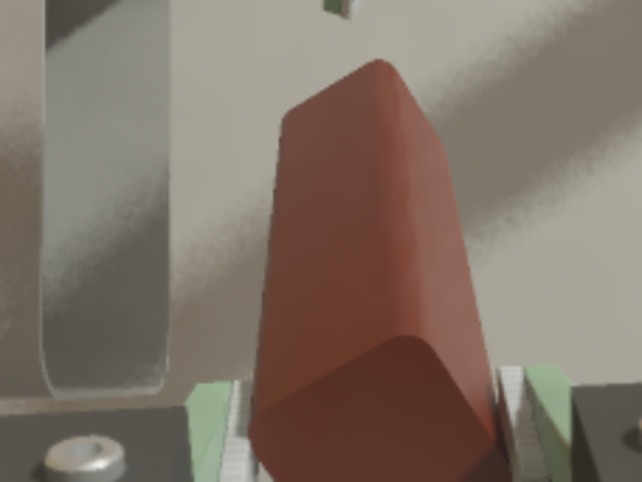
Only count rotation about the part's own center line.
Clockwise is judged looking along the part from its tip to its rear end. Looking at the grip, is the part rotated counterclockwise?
no
